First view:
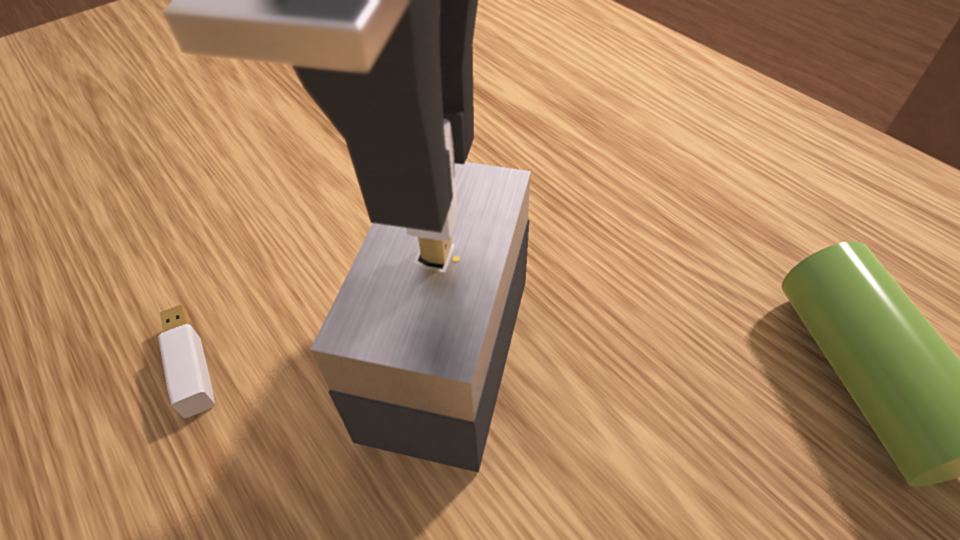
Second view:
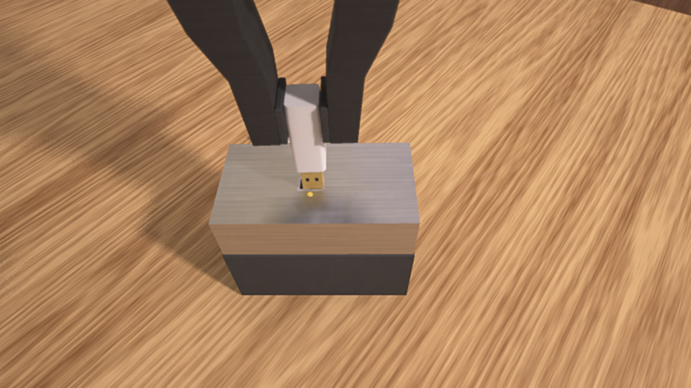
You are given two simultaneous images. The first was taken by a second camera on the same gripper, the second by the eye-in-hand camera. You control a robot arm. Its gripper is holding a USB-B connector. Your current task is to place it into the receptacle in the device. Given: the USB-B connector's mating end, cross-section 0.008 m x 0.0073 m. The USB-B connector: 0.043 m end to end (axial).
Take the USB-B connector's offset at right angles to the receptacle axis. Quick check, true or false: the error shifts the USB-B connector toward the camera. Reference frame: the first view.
False
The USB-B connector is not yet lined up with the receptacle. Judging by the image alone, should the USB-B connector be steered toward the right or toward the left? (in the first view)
Toward the left
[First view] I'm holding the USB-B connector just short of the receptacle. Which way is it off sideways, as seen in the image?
Right.
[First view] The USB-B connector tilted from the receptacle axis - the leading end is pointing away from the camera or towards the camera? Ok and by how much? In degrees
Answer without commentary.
0°
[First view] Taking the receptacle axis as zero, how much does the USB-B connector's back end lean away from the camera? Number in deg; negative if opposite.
0
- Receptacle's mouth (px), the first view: [433, 255]
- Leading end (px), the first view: [436, 252]
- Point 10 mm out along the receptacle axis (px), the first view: [430, 231]
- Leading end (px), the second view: [313, 181]
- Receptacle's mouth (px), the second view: [311, 181]
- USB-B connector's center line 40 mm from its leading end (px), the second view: [302, 101]
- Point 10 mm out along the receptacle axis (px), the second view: [308, 164]
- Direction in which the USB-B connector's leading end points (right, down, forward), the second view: [0.03, 0.62, 0.78]
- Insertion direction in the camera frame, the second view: [0.02, 0.63, 0.78]
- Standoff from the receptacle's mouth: 0.2 mm
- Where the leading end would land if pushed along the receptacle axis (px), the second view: [313, 182]
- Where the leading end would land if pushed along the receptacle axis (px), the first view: [436, 253]
